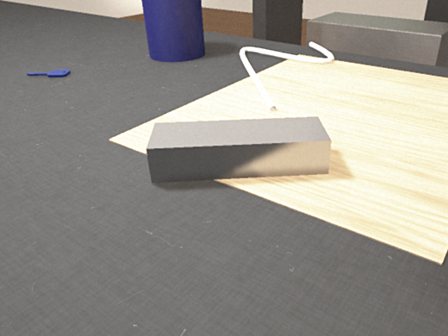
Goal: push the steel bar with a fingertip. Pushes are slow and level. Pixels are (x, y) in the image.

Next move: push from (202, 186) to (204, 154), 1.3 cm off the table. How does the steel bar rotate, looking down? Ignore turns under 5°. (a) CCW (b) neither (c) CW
c
